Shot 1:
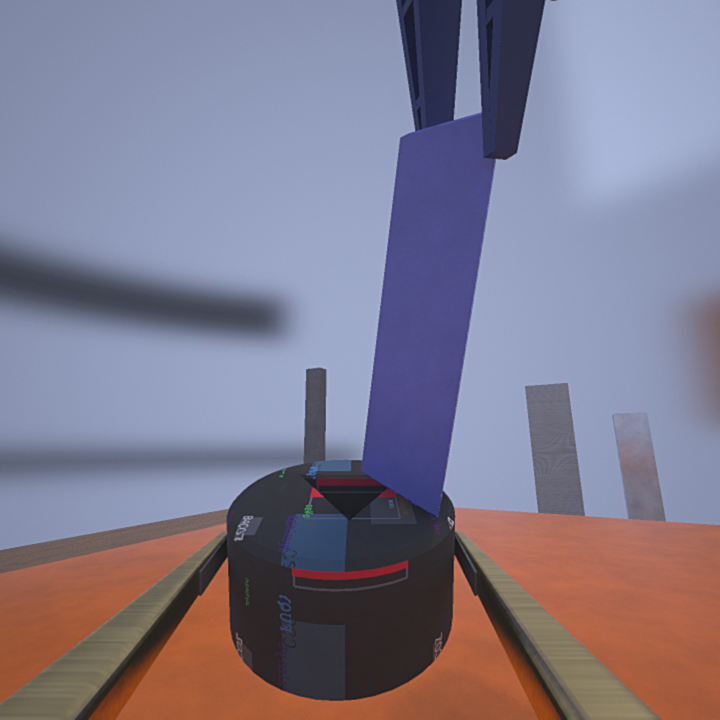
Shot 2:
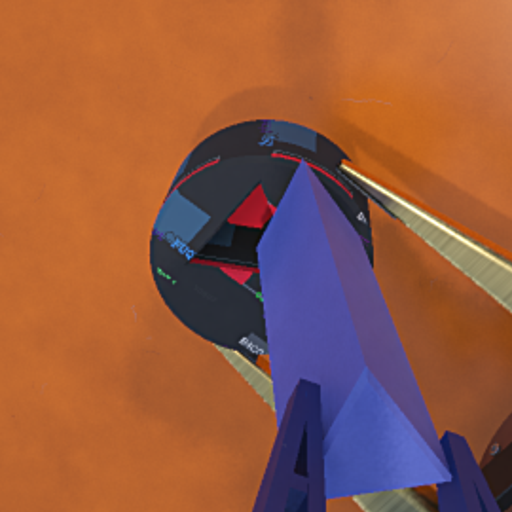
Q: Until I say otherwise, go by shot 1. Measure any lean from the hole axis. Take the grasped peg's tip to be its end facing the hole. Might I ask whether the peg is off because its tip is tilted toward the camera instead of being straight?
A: No
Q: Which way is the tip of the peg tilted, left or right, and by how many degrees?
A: Left, 7 degrees
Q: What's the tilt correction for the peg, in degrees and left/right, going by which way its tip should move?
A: 7° right
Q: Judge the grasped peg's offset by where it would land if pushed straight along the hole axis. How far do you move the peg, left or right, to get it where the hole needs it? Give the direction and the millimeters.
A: 21 mm left
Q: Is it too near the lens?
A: Yes
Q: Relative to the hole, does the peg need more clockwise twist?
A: Yes.
